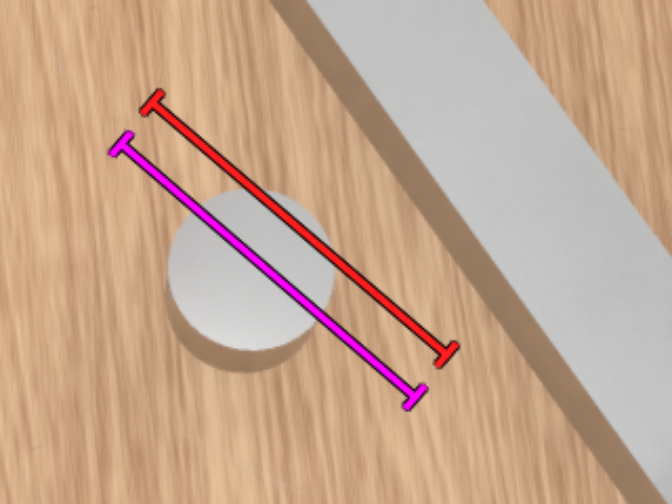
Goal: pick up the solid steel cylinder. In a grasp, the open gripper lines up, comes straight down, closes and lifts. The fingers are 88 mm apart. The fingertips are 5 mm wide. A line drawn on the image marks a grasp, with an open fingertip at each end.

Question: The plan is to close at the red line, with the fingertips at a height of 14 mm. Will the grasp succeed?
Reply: No
